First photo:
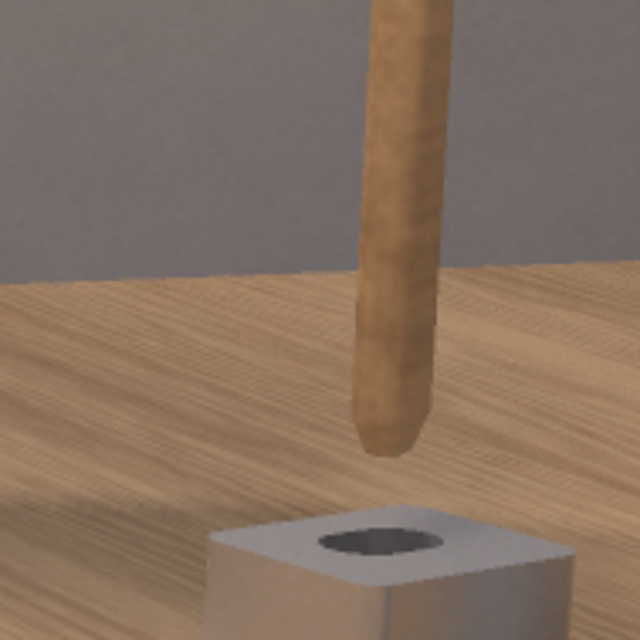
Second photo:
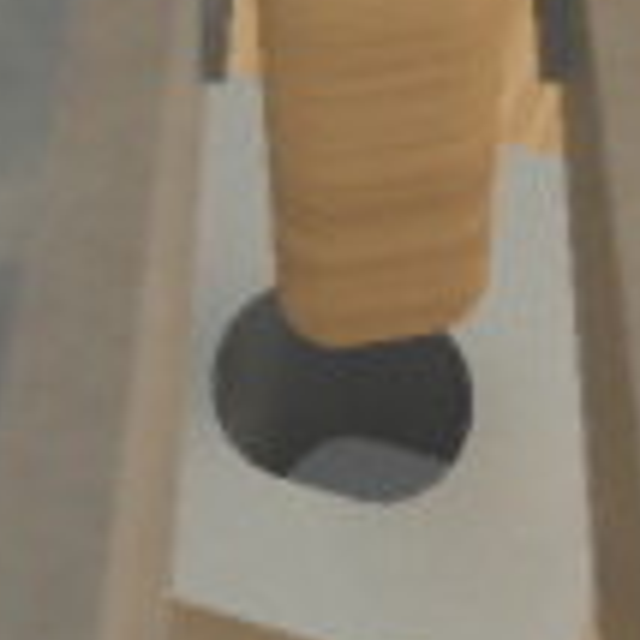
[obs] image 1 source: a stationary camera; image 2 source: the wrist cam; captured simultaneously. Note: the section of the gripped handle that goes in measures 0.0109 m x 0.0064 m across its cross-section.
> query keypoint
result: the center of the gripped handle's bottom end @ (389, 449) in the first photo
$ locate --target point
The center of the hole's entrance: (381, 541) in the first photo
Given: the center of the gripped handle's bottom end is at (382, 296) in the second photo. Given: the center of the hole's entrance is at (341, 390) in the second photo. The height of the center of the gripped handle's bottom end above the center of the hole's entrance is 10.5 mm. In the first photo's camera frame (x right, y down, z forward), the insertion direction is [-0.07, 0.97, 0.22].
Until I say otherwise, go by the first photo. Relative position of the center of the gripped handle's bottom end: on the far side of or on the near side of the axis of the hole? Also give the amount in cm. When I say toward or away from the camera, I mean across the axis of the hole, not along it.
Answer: near side, 0.35 cm
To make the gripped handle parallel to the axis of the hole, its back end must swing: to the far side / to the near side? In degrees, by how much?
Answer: far side, 4°
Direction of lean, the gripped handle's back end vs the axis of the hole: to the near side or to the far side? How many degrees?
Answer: near side, 4°
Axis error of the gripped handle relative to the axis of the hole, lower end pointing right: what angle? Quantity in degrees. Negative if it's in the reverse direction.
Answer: 0
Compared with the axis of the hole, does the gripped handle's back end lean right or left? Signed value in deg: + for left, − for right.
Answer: 0
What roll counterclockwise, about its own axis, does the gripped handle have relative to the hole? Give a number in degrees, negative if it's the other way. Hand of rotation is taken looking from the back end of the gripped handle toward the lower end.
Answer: 23
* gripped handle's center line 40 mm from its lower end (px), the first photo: (410, 60)
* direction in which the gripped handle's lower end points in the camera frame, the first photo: [-0.06, 0.95, 0.29]
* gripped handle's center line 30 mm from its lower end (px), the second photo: (382, 91)
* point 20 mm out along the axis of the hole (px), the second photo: (310, 286)
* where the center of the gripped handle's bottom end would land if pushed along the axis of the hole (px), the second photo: (395, 350)
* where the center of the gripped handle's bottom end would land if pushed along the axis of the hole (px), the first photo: (382, 549)
